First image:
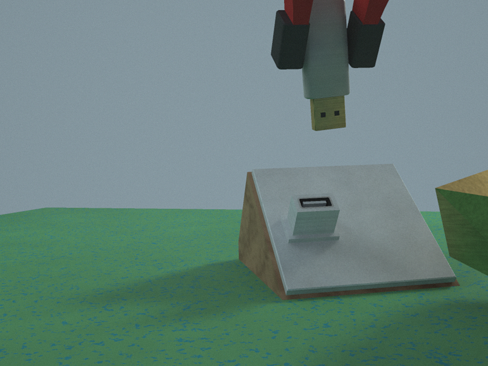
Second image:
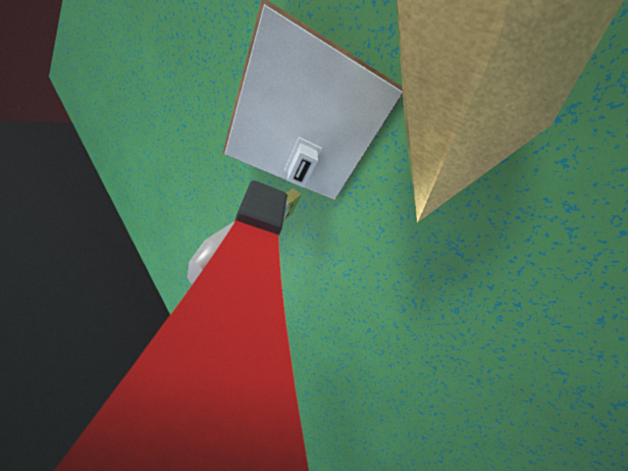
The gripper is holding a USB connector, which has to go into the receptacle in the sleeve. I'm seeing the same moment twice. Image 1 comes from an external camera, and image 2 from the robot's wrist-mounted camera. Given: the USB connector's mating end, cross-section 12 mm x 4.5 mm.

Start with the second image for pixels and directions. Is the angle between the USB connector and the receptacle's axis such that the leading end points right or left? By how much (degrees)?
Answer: Right, 28.5°

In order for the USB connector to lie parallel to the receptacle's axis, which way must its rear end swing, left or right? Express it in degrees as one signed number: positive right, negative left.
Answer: +28.5

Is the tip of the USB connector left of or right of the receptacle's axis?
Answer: Left

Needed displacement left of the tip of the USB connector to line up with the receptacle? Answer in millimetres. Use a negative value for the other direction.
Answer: -4

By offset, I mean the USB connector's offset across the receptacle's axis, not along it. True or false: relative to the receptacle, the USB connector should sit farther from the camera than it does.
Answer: True

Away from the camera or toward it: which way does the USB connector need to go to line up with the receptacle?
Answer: away

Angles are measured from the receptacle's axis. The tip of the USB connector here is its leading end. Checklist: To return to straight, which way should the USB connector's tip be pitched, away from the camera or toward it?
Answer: The tip should be pitched 5.5° toward the camera.
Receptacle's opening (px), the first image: (315, 202)
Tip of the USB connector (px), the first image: (328, 128)
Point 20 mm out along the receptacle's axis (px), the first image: (324, 163)
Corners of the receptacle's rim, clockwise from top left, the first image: (298, 198), (328, 197), (332, 206), (301, 207)
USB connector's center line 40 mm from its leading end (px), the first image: (322, 18)
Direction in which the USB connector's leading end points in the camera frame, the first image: [0.09, 0.97, 0.23]
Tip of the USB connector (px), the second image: (292, 201)
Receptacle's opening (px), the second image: (302, 170)
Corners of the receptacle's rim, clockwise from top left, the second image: (302, 158), (311, 162), (301, 182), (293, 178)
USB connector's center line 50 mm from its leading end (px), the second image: (198, 272)
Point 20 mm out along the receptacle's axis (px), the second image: (301, 190)
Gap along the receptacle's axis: 33 mm
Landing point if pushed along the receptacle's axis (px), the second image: (295, 166)
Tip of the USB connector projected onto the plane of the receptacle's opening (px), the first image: (314, 195)

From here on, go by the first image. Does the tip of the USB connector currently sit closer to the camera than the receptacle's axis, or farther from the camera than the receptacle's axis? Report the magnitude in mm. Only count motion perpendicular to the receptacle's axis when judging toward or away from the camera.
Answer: Farther, 4 mm

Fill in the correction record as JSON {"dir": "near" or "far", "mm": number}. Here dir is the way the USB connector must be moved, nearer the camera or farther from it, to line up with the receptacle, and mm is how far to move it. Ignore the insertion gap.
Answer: {"dir": "near", "mm": 4}
